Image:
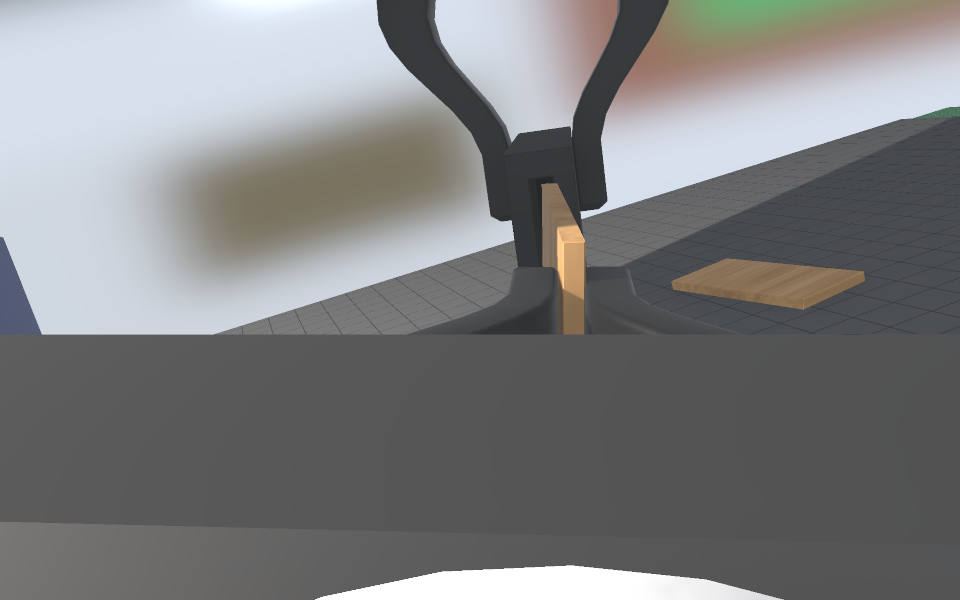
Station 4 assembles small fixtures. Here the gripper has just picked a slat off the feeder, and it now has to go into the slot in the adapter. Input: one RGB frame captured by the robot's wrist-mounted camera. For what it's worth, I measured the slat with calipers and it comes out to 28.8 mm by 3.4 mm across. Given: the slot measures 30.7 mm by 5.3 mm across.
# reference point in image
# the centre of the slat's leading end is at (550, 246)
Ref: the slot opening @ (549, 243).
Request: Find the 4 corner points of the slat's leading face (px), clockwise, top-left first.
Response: (541, 183), (557, 183), (558, 306), (543, 307)

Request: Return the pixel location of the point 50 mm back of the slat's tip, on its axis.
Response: (566, 305)

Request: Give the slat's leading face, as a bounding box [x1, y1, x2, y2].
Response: [541, 183, 558, 307]

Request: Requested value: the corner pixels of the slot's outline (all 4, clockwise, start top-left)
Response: (529, 180), (552, 177), (568, 304), (546, 307)

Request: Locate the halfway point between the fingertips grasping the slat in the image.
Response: (570, 307)

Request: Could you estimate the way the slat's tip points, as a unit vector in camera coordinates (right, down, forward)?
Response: [0.02, -0.26, 0.96]

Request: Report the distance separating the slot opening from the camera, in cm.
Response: 20.3 cm

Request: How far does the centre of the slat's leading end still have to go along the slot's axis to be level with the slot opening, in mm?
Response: Can't tell exactly from nearly end-on: roughly 0 to 12 mm. A side view would help.

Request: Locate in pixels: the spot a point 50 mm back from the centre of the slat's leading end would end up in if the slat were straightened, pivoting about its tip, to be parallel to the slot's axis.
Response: (544, 304)

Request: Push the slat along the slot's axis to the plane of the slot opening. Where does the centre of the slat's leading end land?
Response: (550, 241)

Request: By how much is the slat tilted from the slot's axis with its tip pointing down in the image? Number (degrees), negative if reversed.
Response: 0

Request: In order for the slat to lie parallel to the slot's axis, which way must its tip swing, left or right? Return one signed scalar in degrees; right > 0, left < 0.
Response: 4

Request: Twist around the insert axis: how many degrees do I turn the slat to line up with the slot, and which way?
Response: 7°, counterclockwise

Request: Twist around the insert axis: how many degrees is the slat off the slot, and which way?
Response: 7°, clockwise
